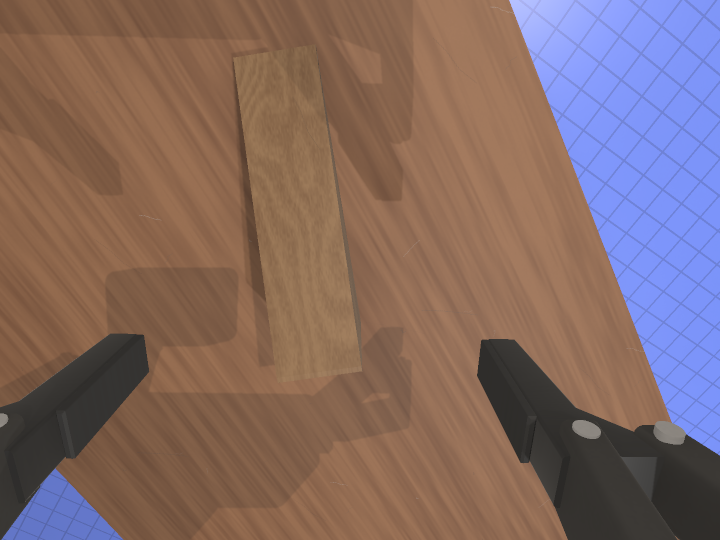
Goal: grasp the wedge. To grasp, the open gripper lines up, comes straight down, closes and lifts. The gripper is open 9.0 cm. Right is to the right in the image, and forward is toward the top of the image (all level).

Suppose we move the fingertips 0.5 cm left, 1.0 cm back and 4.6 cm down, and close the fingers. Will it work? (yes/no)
yes

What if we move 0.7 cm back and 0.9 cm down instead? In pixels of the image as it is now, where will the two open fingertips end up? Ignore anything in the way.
(165, 358) and (468, 362)

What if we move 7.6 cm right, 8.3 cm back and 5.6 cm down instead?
(398, 455) and (594, 457)
